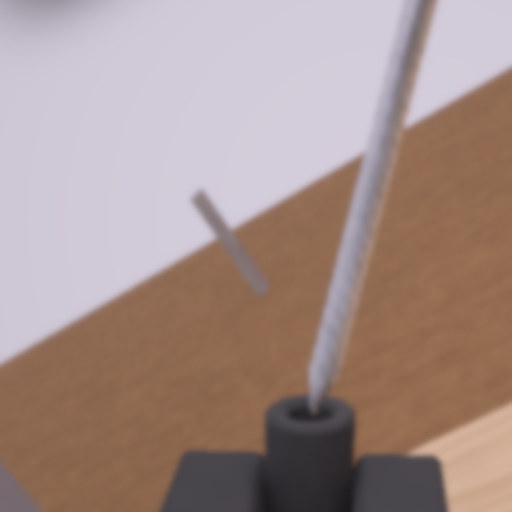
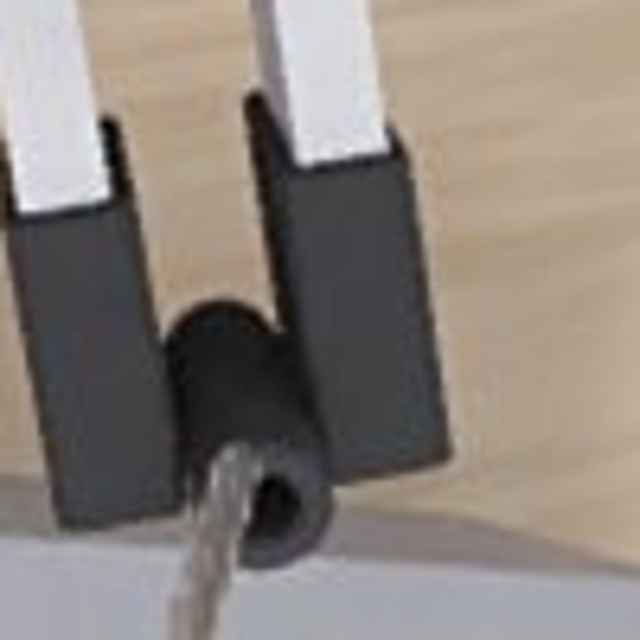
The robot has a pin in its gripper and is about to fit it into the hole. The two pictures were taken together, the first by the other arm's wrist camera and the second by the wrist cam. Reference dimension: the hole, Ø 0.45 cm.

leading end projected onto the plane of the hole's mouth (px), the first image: (313, 438)
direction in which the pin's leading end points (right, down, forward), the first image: [-0.25, 0.94, 0.23]
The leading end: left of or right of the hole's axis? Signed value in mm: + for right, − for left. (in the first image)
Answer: 0.3
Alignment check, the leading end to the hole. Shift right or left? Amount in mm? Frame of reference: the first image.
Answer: left, 0.3 mm
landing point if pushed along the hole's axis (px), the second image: (240, 423)
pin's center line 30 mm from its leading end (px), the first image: (397, 90)
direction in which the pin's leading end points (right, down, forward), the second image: [0.14, -0.27, 0.95]
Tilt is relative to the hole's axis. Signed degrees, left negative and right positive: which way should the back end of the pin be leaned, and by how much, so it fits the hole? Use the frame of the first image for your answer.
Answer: -13.0°
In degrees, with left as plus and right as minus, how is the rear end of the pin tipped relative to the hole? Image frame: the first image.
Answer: -13.0°
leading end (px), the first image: (313, 411)
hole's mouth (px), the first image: (310, 410)
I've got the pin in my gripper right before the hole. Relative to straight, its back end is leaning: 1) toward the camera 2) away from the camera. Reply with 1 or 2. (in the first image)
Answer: 1
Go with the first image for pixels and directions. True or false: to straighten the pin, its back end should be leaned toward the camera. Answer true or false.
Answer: false
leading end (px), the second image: (245, 440)
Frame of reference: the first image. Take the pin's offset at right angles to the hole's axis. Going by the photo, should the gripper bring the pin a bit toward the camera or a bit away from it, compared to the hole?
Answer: A bit away from the camera, 6.2 mm.
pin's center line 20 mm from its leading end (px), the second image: (201, 589)
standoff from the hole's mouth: 2.6 mm
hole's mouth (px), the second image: (265, 510)
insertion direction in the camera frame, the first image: [-0.02, 0.98, 0.21]
